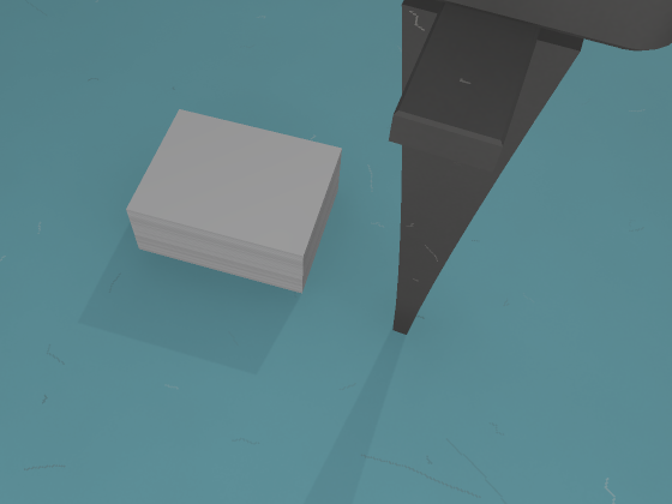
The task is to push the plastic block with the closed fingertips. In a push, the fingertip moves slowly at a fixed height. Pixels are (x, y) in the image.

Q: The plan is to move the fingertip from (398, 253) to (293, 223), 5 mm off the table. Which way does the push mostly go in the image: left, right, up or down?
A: left

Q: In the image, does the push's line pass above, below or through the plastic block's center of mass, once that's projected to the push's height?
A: Through it

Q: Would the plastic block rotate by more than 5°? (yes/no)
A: no
